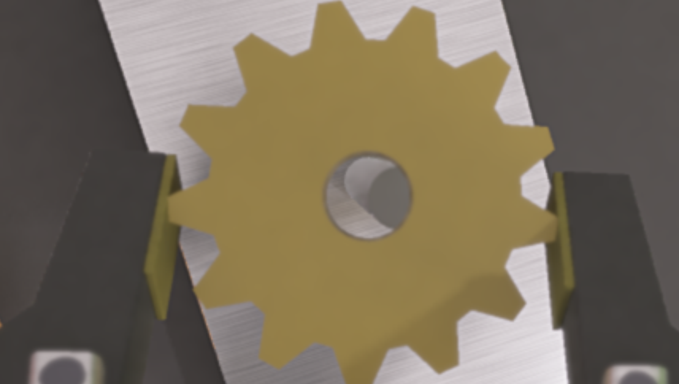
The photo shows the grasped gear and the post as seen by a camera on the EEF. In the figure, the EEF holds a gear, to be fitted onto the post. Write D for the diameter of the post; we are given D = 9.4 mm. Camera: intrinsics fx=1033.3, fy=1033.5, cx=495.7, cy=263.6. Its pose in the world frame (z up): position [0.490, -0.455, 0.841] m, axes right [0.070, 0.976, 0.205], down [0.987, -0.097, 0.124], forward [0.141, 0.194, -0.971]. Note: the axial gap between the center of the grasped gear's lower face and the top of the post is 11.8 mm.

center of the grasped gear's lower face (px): [368, 196]
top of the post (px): [399, 198]
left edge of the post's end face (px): [367, 198]
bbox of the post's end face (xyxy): [368, 166, 431, 229]
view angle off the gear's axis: 0 degrees
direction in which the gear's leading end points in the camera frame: [-0.12, -0.06, 0.99]
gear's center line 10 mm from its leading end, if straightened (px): [375, 201]
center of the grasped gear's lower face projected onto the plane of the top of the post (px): [361, 191]

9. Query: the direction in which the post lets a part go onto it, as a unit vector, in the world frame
[0.00, 0.00, -1.00]

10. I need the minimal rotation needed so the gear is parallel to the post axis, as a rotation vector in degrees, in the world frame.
[-5, 4, 0]

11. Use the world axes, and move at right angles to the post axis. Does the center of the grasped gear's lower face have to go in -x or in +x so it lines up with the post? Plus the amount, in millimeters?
+x, 1.4 mm

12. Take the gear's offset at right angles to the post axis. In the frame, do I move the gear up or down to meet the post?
down

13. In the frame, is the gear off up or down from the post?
up

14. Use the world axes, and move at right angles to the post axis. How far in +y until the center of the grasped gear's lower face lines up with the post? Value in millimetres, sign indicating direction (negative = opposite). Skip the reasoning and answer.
5.5

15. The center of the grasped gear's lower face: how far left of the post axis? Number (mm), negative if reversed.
5.6

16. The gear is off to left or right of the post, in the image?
Left
